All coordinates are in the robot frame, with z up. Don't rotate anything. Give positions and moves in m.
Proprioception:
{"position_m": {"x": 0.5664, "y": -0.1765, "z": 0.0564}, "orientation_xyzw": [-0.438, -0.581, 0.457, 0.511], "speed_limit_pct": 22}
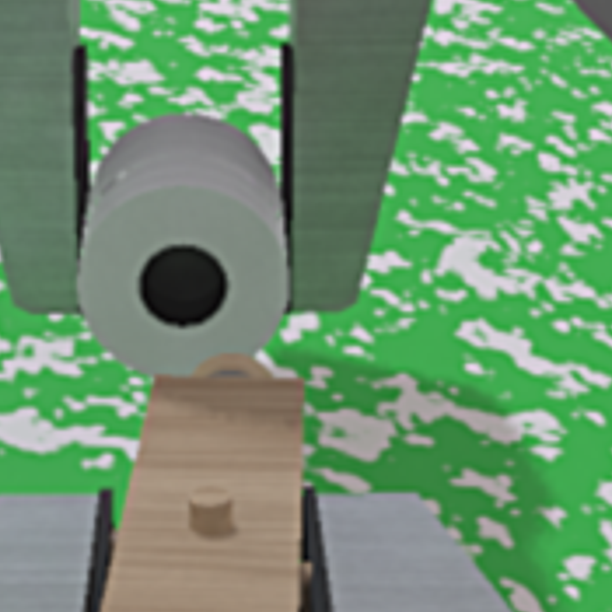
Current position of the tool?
{"x": 0.5664, "y": -0.1765, "z": 0.0564}
